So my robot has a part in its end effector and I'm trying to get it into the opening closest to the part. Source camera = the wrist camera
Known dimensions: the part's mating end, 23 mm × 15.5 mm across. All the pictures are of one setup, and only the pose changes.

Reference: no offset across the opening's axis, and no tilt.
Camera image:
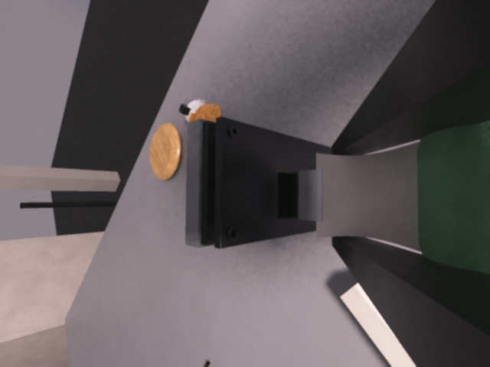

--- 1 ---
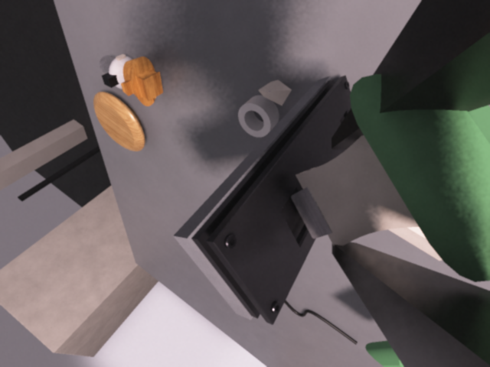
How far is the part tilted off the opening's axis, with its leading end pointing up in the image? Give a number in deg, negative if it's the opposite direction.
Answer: -19.2
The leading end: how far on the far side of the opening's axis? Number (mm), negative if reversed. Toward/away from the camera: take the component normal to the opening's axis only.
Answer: 2.7
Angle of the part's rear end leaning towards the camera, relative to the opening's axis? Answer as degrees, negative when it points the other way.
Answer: 15.6
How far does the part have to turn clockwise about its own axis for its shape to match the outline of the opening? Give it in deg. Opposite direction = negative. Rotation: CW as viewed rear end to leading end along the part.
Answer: -24.8
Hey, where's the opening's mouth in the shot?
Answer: [298, 217]
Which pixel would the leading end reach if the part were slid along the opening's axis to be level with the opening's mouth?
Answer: [301, 212]
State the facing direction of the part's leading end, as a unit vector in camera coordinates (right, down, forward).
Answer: [-0.50, 0.39, 0.77]
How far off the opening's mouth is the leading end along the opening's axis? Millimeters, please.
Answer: 5.4 mm

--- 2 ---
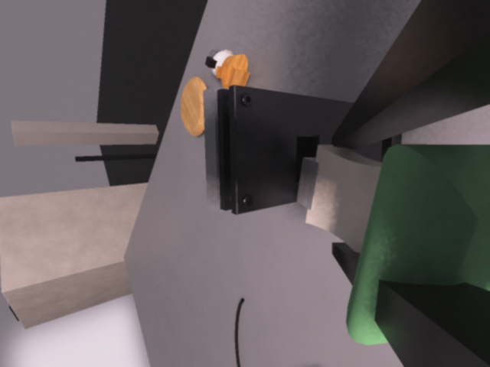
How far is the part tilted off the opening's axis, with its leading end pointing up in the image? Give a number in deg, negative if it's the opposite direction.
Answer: 12.1
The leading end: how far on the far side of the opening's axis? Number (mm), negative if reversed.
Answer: -0.2
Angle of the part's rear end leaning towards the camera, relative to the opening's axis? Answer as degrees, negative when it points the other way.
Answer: 11.8
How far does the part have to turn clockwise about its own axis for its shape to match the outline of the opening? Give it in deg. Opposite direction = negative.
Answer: 0.4
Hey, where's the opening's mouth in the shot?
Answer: [307, 159]
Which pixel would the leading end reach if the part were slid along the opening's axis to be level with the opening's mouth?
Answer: [305, 178]
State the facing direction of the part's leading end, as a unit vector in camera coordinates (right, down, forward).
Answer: [-0.41, -0.31, 0.86]
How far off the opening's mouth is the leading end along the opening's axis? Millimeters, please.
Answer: 3.8 mm

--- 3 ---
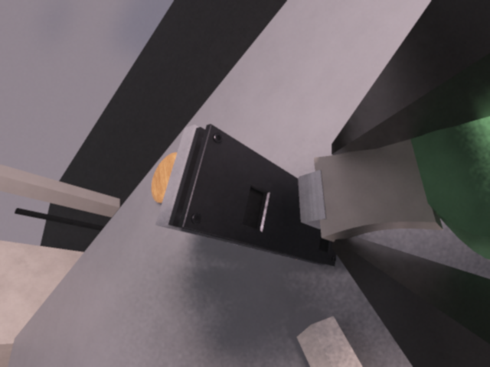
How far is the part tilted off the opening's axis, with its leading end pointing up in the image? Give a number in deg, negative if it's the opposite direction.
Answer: -13.8
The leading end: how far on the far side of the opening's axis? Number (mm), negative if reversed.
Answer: -3.2
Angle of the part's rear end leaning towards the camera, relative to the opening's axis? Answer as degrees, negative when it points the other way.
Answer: -3.3
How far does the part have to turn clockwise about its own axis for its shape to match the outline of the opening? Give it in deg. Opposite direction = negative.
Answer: 1.4
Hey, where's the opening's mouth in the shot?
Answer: [256, 207]
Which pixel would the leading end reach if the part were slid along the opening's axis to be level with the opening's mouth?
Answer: [253, 201]
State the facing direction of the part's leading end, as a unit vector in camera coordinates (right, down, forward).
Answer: [-0.74, 0.25, 0.63]
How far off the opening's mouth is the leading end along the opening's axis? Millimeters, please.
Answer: 36.0 mm

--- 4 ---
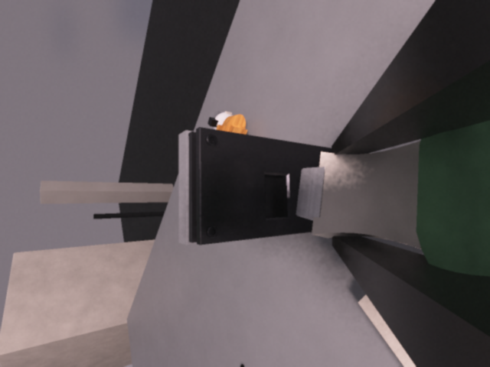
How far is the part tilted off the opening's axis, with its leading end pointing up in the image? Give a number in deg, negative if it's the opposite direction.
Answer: 2.7
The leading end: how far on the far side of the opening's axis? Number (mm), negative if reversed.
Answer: 2.9
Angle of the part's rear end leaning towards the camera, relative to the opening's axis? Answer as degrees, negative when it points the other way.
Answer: -11.0
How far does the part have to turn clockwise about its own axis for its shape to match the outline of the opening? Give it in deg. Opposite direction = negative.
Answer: -12.6
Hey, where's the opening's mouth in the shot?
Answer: [277, 196]
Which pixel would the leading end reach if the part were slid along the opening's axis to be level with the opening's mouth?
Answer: [281, 196]
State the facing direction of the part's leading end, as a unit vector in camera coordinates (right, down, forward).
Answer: [-0.71, 0.02, 0.70]
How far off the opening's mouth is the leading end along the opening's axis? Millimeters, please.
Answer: 18.3 mm

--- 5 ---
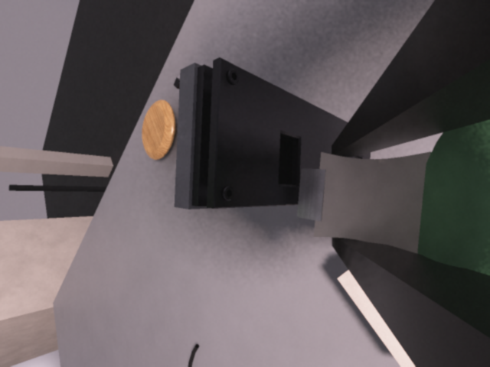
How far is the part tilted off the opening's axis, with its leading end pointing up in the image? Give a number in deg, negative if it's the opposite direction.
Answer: 3.0
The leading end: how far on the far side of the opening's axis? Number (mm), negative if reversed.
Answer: 8.8
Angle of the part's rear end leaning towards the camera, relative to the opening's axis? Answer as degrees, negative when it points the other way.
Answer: -1.3
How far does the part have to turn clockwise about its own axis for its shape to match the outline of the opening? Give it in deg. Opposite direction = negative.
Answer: 0.0
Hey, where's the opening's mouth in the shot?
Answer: [290, 160]
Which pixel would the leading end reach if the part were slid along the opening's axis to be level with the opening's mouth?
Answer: [299, 192]
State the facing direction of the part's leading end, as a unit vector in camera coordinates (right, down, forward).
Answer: [-0.74, -0.08, 0.67]
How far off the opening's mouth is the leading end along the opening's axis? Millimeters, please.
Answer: 3.9 mm

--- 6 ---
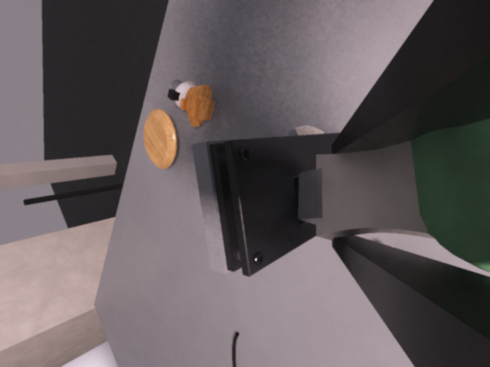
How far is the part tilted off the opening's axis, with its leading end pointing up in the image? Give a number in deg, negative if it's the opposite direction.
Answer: -8.0
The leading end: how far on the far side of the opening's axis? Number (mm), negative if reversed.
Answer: -2.0
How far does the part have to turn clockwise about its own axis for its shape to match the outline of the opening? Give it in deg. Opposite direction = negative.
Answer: -25.7
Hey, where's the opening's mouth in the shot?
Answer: [306, 198]
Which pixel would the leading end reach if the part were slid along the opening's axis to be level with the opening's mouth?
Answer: [303, 199]
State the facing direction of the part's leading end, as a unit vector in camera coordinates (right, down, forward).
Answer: [-0.71, 0.16, 0.69]
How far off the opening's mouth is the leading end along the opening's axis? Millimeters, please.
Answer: 1.9 mm

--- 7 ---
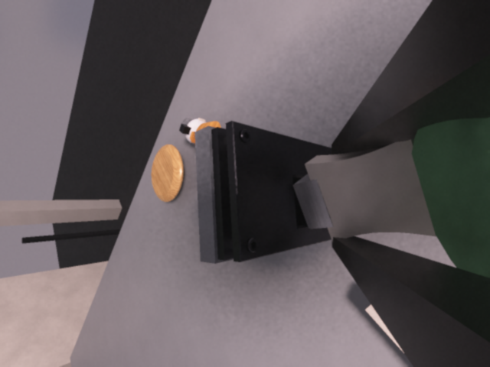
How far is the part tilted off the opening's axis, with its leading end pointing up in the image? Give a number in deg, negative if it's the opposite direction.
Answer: -3.9
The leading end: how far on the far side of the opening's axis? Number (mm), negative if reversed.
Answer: 0.0
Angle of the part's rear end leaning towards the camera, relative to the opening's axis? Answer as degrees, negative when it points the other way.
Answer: -2.9
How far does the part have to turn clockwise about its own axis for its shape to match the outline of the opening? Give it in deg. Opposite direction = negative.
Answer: 22.6
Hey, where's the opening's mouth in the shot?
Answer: [305, 201]
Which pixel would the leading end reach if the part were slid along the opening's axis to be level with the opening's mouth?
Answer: [305, 200]
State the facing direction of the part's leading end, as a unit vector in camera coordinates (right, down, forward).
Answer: [-0.73, 0.19, 0.65]
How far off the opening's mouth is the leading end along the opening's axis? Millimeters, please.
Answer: 1.2 mm
